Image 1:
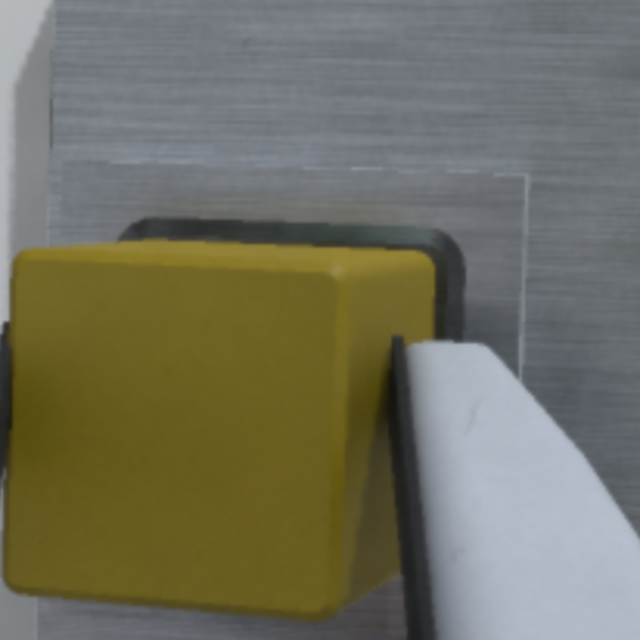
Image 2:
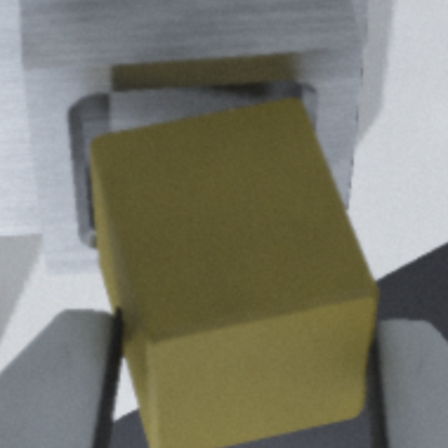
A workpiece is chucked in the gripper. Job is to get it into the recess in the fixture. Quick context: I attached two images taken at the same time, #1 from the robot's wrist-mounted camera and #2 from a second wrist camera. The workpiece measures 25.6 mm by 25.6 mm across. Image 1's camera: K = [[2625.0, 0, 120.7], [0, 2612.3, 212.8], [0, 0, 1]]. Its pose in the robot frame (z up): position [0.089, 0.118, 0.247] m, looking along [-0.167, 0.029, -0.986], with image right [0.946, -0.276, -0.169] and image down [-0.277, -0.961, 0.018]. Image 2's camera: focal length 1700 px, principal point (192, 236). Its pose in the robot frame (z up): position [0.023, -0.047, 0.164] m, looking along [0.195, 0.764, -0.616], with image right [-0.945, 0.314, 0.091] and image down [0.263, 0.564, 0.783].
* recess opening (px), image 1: (282, 397)
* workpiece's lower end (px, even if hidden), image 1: (278, 399)
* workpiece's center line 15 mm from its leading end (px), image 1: (226, 415)
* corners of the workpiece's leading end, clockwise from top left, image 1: (144, 248), (427, 260), (417, 556), (135, 533)
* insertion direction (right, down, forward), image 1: [0.17, -0.02, 0.99]
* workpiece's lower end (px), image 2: (196, 182)
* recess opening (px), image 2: (193, 169)
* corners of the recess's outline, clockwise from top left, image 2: (79, 103), (306, 87), (296, 228), (91, 244)
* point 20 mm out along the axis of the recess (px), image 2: (209, 302)
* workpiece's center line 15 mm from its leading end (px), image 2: (228, 279)
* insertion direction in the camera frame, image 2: [-0.09, -0.78, 0.62]
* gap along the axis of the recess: 2.1 mm
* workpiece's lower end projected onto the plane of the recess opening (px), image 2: (194, 169)
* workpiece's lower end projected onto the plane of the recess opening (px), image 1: (281, 397)
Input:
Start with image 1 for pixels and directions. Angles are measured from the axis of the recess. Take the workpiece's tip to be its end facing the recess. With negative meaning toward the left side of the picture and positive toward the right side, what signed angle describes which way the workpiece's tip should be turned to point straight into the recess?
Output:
-9°
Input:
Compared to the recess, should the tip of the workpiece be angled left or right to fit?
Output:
Left.
